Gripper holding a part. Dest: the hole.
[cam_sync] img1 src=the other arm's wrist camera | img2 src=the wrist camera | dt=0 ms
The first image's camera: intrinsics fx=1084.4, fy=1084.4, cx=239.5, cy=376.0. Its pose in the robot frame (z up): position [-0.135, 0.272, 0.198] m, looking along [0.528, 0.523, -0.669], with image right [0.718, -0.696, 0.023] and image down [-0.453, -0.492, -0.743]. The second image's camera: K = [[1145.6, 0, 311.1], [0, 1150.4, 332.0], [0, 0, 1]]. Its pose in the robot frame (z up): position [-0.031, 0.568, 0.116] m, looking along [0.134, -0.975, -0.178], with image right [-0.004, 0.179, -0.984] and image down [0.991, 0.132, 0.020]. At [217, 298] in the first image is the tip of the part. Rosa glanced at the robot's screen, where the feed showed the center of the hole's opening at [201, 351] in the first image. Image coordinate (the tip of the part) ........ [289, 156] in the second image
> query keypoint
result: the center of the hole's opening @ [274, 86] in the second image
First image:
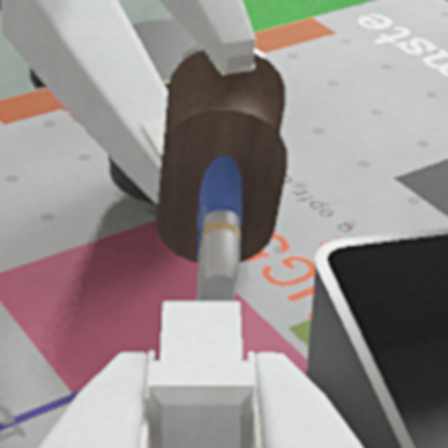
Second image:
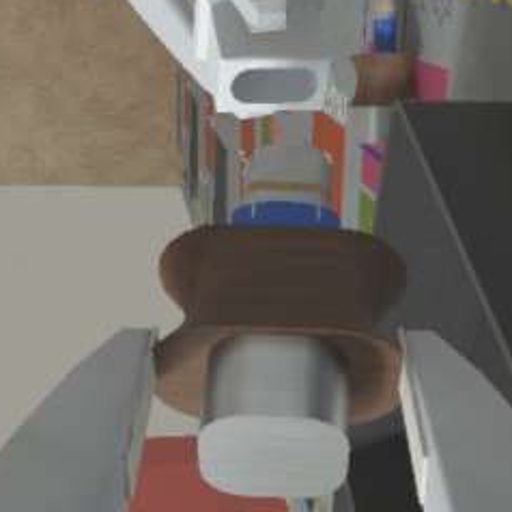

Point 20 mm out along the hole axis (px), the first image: [201, 281]

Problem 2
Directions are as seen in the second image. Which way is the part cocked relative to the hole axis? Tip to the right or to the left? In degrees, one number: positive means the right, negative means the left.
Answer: 12

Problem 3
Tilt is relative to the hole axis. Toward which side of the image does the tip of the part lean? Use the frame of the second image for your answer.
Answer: Right

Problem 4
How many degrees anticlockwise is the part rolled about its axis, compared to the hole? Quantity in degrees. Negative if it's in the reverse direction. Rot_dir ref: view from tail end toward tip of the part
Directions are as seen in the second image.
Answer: 6

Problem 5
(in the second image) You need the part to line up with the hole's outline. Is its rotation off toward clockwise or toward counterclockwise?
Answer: It's off toward counterclockwise.
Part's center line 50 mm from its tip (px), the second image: [276, 404]
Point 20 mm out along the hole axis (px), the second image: [295, 164]
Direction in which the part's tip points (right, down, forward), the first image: [-0.01, 0.77, -0.63]
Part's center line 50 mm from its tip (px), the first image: [222, 115]
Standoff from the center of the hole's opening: 15.1 mm
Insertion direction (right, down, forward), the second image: [-0.18, -0.77, 0.62]

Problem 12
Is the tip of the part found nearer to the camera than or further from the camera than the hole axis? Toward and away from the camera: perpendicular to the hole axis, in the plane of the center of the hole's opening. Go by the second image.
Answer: Further

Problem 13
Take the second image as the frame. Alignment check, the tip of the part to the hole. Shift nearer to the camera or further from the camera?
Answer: Nearer
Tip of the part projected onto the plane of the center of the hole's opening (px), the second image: [274, 98]
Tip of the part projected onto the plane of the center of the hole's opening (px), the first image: [218, 352]

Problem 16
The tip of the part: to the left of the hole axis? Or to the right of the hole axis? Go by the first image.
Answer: Right

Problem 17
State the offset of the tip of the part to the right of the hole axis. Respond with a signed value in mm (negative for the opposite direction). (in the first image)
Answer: 2.6
